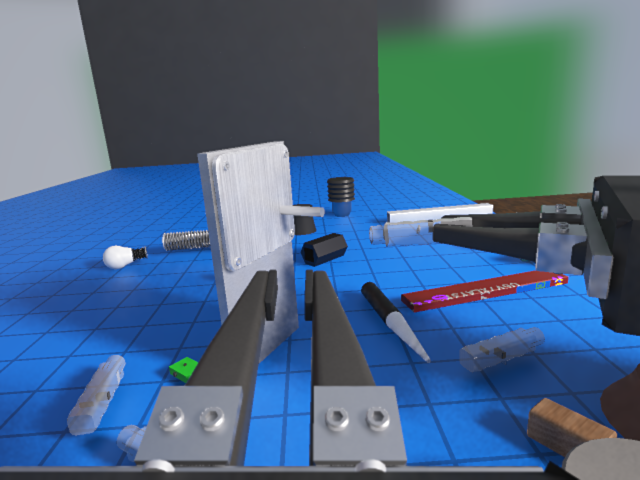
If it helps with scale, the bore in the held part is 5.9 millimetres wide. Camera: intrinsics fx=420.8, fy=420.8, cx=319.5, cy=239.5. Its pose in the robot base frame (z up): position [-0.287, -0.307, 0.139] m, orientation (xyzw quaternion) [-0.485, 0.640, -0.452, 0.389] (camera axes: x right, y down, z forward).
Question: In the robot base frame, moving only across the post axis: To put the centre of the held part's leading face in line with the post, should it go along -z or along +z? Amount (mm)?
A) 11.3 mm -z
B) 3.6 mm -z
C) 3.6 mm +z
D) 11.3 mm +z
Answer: D

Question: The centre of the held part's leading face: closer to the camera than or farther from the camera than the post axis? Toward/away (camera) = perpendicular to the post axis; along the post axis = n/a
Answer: farther

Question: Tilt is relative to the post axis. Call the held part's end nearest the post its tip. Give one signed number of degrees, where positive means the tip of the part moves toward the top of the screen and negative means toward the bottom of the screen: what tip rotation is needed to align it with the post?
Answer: 8

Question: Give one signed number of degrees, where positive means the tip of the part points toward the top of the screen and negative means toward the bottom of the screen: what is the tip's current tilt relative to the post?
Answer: -8

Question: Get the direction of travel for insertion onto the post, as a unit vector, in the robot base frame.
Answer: [0.65, 0.76, 0.00]

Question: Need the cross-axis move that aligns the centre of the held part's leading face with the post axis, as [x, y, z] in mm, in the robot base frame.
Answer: [-0.1, 0.0, 11.3]

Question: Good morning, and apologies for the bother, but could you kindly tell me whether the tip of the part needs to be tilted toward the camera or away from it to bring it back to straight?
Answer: Away

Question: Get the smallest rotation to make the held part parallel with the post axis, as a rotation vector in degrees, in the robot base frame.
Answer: [4, -3, -10]

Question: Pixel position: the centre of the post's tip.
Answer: (322, 212)

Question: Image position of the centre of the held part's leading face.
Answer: (371, 235)

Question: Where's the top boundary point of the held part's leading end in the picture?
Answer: (370, 226)

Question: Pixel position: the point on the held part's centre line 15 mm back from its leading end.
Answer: (399, 233)

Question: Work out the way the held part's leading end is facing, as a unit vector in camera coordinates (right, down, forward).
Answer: [-0.94, 0.06, 0.33]

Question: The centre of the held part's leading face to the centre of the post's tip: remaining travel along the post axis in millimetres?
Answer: 28.9 mm

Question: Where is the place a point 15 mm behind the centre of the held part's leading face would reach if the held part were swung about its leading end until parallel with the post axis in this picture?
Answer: (398, 237)

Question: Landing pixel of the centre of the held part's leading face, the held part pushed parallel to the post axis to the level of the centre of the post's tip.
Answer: (323, 231)

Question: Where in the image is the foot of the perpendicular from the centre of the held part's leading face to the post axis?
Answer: (370, 215)

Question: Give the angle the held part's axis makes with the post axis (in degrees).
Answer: 11
